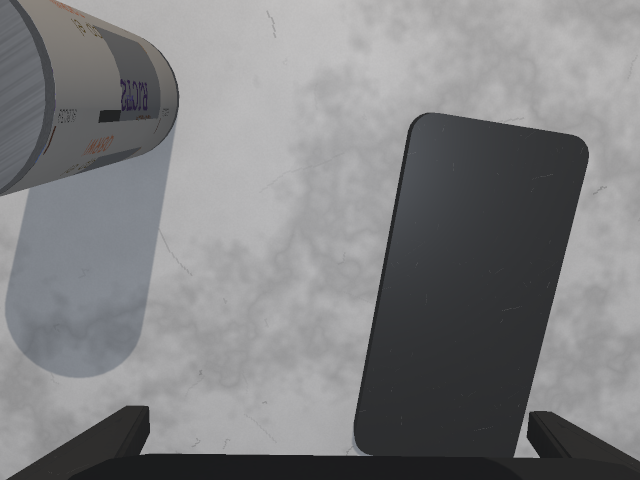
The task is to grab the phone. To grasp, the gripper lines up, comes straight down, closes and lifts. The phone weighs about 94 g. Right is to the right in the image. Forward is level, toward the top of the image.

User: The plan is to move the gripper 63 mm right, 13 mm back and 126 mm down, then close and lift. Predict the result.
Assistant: It's held firmly, and lifts cleanly.

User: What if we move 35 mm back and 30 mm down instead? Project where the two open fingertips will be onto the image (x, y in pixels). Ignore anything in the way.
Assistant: (183, 474) and (482, 477)

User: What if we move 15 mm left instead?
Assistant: (87, 420) and (467, 424)

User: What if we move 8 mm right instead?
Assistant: (185, 418) and (561, 423)

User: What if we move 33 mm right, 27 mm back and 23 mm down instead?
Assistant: (291, 465) and (604, 468)

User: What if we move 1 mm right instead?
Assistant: (154, 419) and (531, 424)
